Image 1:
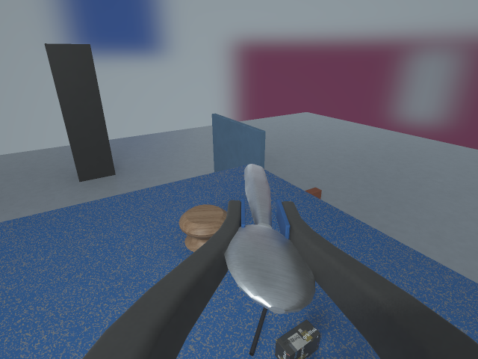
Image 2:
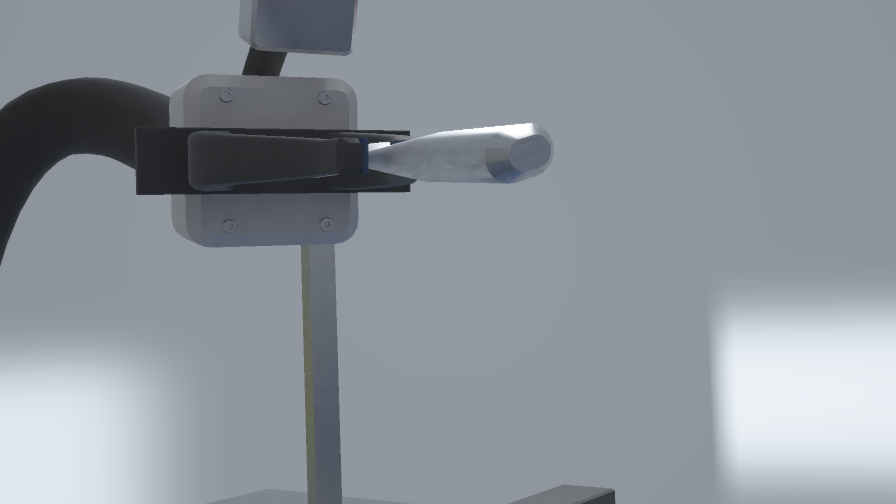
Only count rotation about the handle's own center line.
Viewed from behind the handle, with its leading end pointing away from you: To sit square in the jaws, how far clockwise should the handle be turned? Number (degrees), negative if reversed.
-15

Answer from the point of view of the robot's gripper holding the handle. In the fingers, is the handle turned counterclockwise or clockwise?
clockwise

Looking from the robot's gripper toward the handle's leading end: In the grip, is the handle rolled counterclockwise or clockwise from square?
clockwise

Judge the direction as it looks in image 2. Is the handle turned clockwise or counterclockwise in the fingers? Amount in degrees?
counterclockwise, 15 degrees
